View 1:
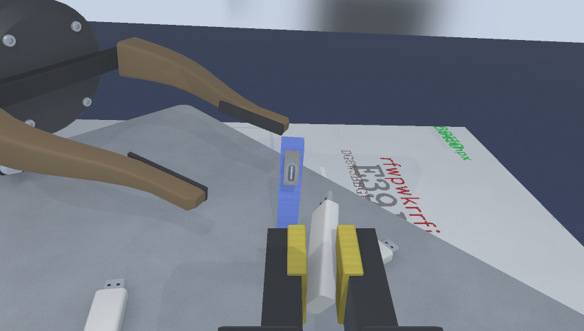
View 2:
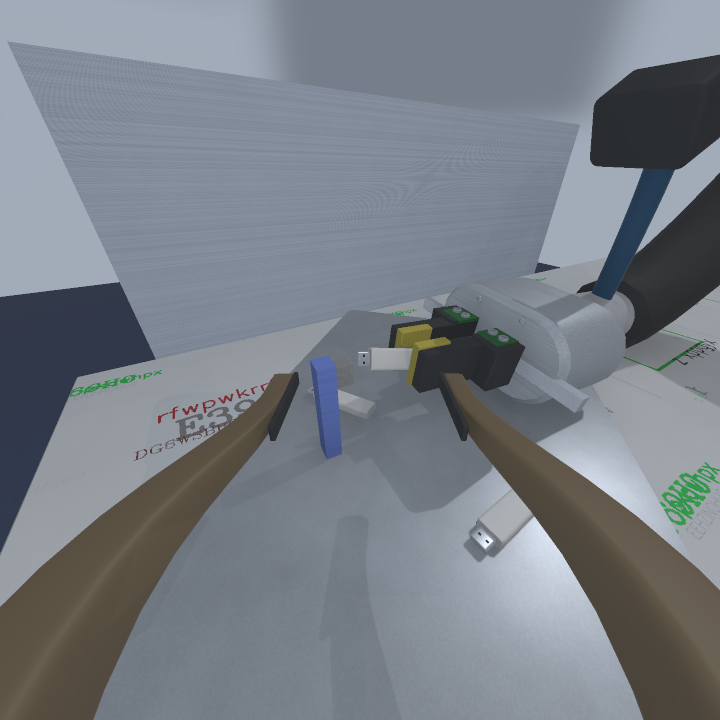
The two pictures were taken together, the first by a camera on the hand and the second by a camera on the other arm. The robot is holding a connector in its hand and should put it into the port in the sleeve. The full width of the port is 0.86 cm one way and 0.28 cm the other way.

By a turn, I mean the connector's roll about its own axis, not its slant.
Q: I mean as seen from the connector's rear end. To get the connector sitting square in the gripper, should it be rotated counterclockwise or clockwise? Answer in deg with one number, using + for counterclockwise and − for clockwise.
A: +29

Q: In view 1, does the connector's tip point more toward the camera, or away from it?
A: away

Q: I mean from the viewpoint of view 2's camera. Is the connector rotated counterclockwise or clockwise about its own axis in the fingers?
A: counterclockwise
